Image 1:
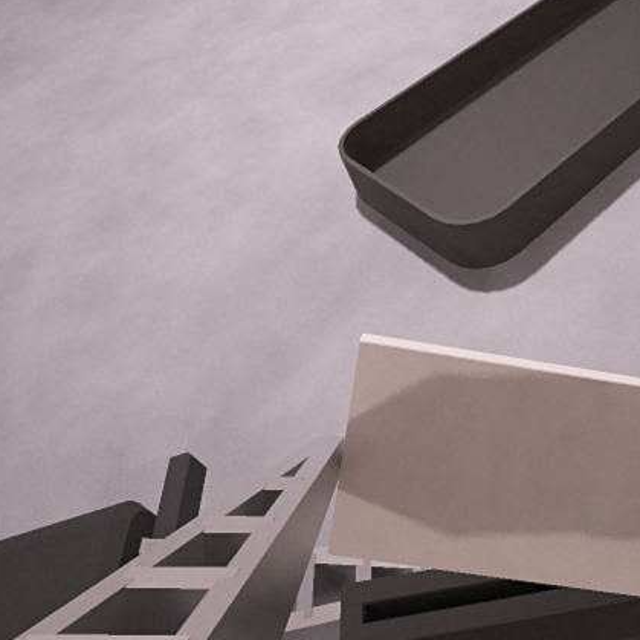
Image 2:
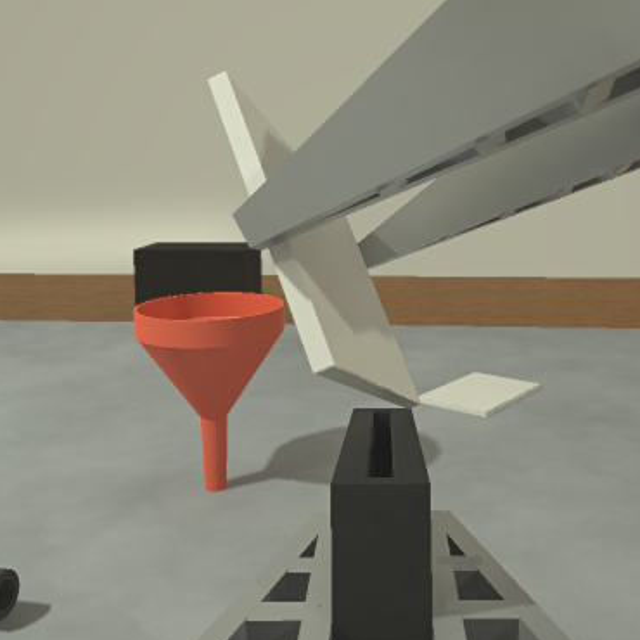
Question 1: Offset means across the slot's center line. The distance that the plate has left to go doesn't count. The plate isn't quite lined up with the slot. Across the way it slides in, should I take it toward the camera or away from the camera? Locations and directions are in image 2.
away
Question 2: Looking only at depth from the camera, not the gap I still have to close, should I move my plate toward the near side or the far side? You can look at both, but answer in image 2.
Toward the far side.
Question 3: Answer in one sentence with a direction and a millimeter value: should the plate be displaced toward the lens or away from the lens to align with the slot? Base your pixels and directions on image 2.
It should be displaced 6 mm away from the lens.
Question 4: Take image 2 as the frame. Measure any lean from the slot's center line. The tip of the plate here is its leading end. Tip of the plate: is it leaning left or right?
Right.
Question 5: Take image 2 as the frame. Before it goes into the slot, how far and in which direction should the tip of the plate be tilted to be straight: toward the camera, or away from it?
15.9° away from the camera
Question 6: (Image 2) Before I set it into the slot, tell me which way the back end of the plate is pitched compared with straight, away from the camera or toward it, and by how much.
Away from the camera by 15.9°
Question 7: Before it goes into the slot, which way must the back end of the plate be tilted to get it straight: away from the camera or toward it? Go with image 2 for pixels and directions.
The back end must be tilted 15.9° toward the camera.
